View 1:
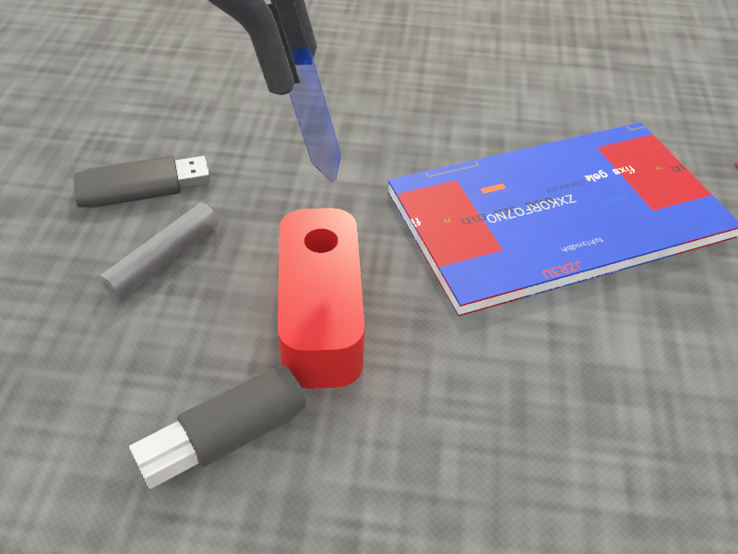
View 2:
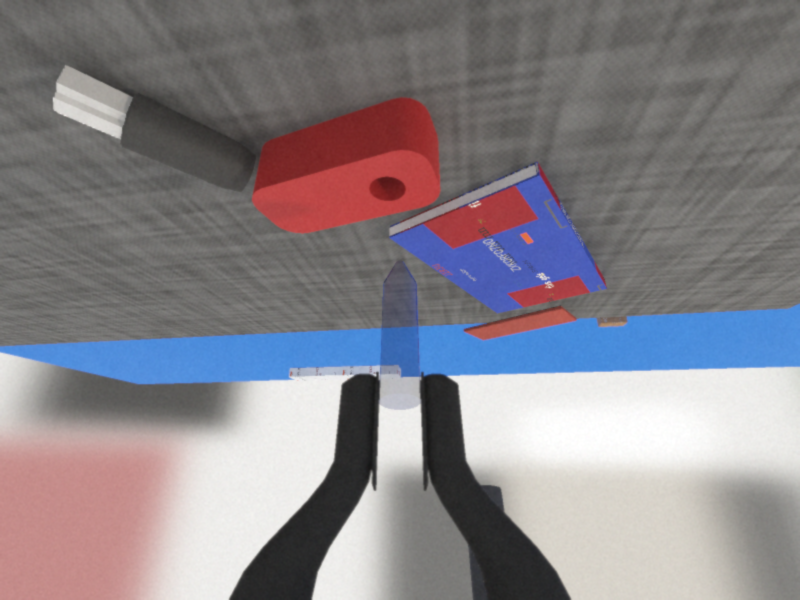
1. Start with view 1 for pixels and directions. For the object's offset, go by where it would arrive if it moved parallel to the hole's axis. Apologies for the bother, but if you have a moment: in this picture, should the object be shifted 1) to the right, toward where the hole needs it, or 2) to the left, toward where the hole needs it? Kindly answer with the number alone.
2
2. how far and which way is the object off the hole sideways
4.2 mm right
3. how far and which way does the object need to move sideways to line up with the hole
4.2 mm left
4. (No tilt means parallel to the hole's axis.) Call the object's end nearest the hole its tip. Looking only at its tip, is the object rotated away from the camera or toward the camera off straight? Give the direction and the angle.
Toward the camera, 5°
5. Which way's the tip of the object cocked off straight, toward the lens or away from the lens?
Toward
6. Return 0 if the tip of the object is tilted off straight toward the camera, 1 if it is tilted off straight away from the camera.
0
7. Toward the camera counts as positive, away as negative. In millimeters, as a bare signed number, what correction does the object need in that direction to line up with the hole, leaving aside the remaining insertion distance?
2.8
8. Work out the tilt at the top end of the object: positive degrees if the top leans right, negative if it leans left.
-13°
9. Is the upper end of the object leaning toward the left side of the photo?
Yes
